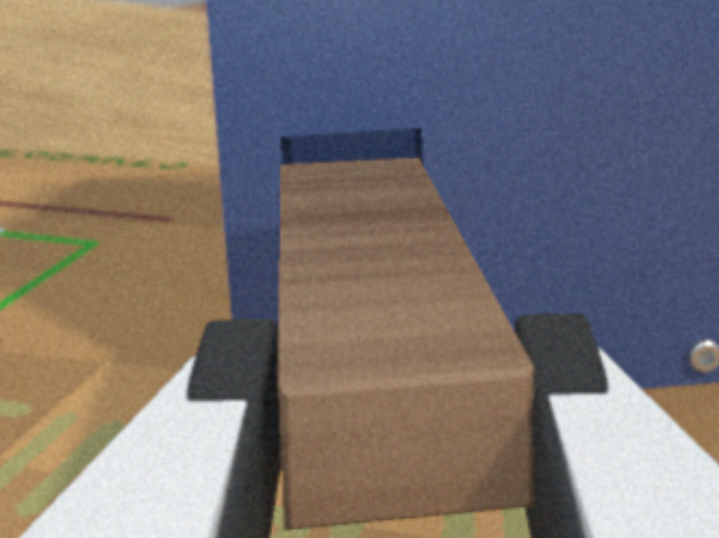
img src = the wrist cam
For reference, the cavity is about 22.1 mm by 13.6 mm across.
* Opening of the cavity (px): [353, 173]
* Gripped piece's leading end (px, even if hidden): [350, 199]
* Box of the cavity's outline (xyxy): [279, 127, 425, 220]
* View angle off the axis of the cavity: 19.8°
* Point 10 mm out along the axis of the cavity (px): [354, 197]
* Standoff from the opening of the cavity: 10.5 mm
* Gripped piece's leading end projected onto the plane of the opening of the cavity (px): [350, 174]
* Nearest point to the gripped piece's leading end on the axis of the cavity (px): [354, 198]

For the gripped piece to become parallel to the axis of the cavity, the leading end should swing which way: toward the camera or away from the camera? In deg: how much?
Toward, 4.4°

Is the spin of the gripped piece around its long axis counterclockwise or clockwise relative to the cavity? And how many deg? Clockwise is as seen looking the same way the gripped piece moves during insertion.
Clockwise, 2.2°

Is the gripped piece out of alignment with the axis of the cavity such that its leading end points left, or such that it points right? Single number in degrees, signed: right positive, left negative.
-3.7
